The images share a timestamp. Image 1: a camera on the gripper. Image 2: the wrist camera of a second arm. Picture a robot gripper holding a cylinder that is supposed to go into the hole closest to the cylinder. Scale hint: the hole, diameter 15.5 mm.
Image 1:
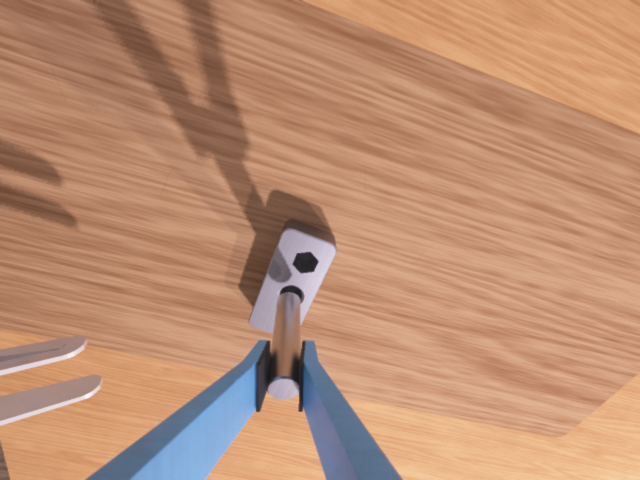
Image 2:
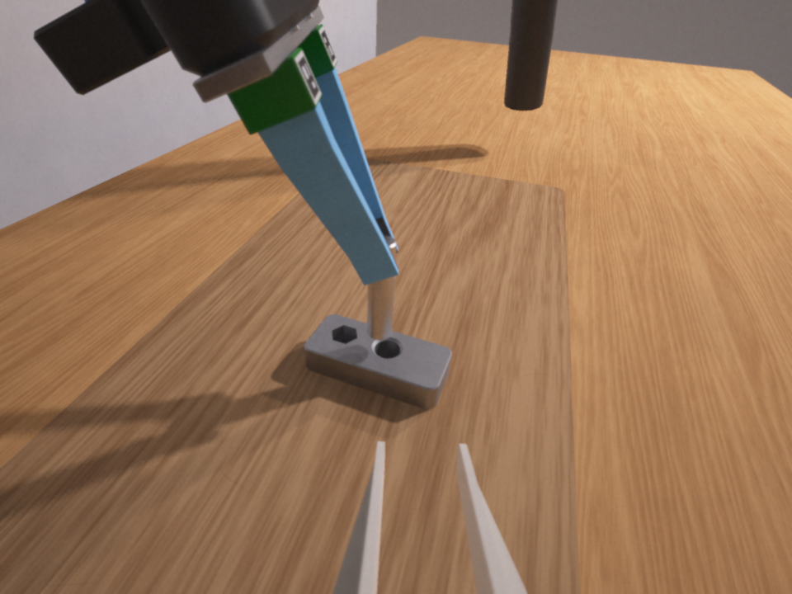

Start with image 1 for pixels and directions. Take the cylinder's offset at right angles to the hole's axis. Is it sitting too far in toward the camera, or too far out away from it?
Too far in toward the camera
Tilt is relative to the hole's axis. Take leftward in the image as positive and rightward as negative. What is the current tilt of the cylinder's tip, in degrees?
3.9°
